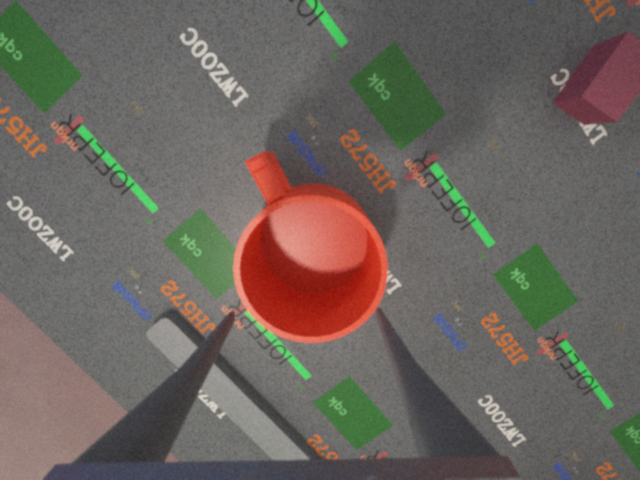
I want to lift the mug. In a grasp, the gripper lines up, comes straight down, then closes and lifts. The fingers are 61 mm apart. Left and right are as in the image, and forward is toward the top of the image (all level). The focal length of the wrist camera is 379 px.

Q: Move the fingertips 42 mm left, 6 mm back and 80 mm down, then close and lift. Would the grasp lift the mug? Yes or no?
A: Yes

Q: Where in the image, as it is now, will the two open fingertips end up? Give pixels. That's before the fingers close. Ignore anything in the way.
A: (198, 271) and (293, 268)

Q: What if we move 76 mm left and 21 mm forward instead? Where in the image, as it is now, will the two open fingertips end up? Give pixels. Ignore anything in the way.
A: (52, 269) and (195, 266)

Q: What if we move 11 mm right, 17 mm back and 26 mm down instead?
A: (269, 324) and (389, 321)

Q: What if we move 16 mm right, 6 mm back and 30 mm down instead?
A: (279, 301) and (398, 298)

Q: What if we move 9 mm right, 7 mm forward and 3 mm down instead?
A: (255, 297) and (395, 294)

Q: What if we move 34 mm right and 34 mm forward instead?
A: (311, 239) and (460, 235)

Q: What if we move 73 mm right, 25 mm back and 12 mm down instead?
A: (395, 355) and (524, 352)

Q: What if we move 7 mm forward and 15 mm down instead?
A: (241, 287) and (372, 284)

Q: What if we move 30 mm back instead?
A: (238, 376) and (373, 373)
